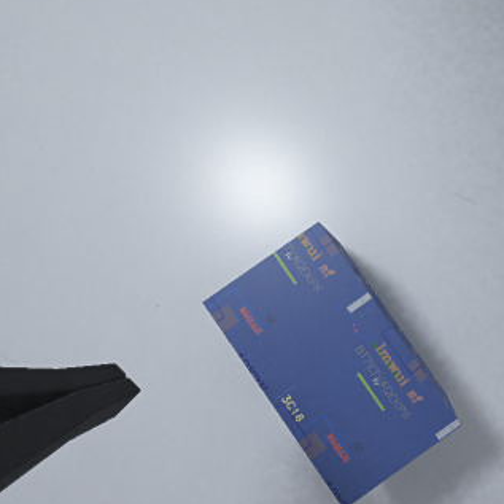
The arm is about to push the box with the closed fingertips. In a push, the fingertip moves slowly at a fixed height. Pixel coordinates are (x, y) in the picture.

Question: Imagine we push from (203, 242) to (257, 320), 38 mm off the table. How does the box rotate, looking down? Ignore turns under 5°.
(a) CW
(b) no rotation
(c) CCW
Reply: c
